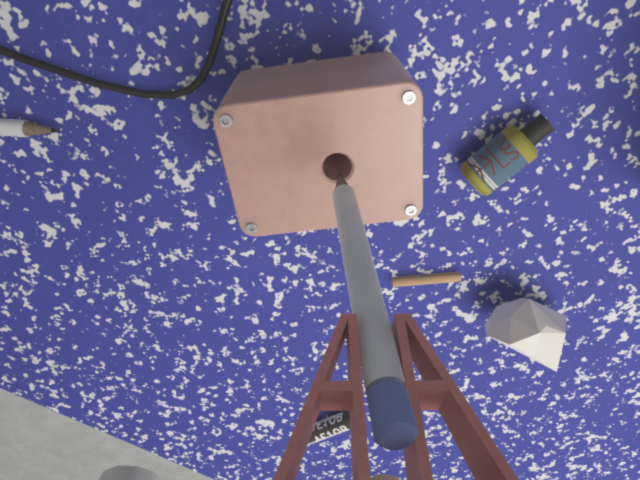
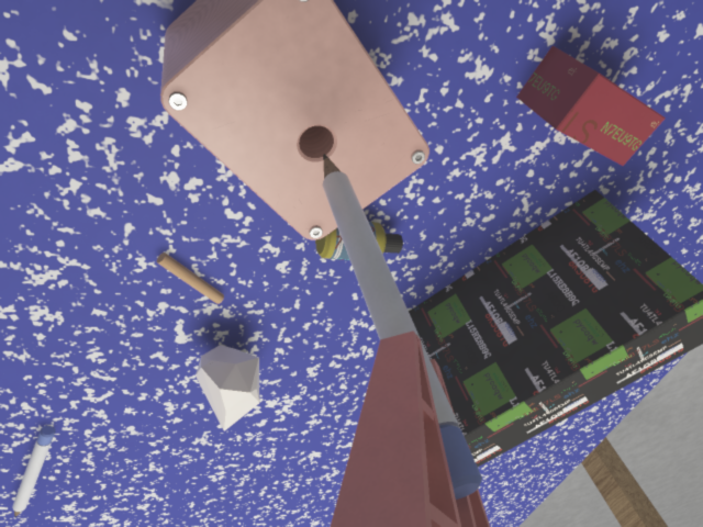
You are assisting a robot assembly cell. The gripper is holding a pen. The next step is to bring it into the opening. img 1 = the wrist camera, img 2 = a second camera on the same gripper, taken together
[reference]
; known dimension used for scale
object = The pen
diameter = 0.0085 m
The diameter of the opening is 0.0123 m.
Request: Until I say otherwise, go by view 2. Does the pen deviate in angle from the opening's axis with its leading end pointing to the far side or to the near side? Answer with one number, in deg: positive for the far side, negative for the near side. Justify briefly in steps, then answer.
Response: If it were straight, the pen would be seen about 31° from end-on
It's seen about 34° from end-on
Its rear end leans 34 - 31 = 3° to the far side, so its leading end points to the near side
Answer: -3

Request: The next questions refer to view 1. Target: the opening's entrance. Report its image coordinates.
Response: (337, 168)

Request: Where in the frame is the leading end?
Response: (339, 174)

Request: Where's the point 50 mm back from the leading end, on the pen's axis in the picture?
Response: (355, 247)

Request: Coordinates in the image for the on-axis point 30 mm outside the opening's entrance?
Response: (340, 202)

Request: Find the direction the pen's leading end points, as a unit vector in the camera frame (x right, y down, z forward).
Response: [-0.06, -0.56, 0.83]

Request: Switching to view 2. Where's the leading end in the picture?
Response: (324, 154)

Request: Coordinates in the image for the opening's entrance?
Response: (317, 143)

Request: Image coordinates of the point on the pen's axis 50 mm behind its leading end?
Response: (365, 255)

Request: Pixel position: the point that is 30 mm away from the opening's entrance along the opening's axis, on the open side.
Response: (337, 190)

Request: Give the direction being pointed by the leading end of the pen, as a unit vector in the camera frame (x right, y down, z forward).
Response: [-0.25, -0.68, 0.69]

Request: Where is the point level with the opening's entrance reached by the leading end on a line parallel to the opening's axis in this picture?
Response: (319, 143)

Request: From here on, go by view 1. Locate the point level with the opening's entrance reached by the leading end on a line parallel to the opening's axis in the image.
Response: (338, 166)
